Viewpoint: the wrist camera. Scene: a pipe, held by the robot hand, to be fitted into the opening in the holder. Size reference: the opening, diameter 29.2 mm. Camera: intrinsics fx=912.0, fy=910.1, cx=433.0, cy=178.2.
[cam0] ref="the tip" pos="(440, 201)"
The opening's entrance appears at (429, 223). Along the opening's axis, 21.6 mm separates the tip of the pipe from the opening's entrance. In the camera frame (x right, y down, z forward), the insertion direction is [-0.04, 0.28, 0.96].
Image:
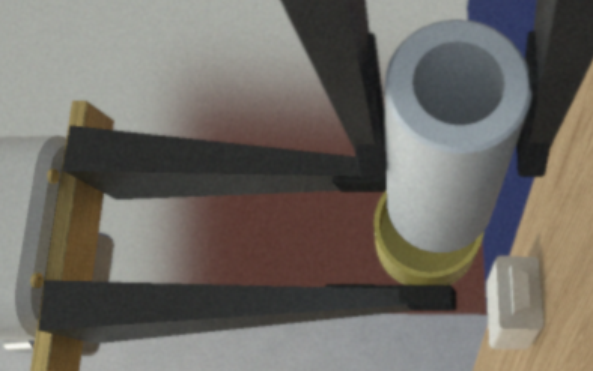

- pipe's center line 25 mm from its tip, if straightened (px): (444, 175)
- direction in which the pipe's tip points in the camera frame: [-0.04, 0.33, 0.94]
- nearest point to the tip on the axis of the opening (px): (432, 204)
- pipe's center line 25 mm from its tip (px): (445, 170)

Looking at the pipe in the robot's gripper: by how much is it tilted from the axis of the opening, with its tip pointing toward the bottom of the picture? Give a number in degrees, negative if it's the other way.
3

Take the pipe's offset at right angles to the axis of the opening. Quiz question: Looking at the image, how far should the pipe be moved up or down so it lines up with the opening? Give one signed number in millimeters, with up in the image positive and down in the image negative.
-0.8 mm

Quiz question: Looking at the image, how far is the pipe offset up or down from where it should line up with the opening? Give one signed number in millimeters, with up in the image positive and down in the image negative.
+0.8 mm

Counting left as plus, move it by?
2.1 mm
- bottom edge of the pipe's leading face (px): (440, 252)
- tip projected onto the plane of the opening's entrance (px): (436, 220)
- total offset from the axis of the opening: 2.3 mm
